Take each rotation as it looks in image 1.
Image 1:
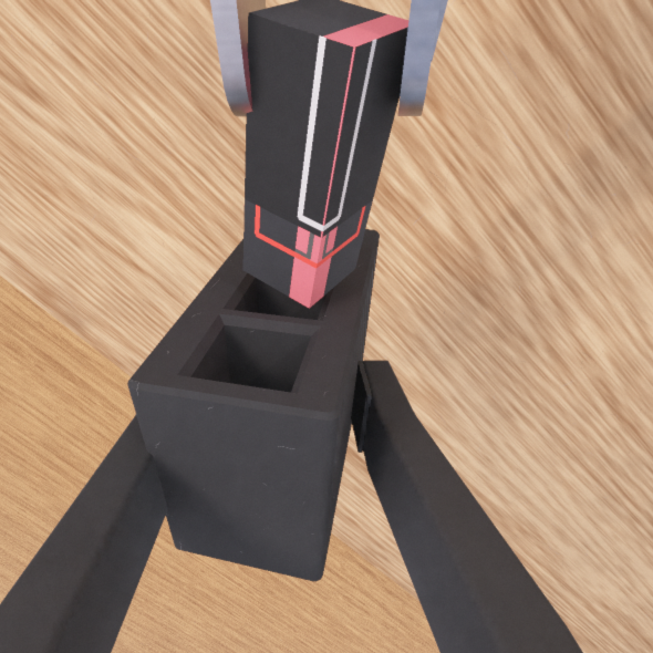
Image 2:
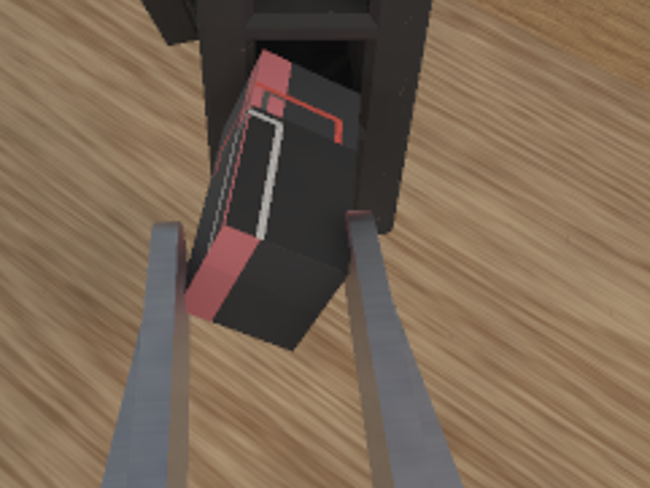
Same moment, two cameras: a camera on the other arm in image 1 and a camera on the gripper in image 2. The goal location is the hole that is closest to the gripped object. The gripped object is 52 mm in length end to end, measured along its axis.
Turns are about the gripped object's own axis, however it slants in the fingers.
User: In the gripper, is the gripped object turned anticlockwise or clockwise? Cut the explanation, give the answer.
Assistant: clockwise

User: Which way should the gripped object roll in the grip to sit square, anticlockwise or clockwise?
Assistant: anticlockwise

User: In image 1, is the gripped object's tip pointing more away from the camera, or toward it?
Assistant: away
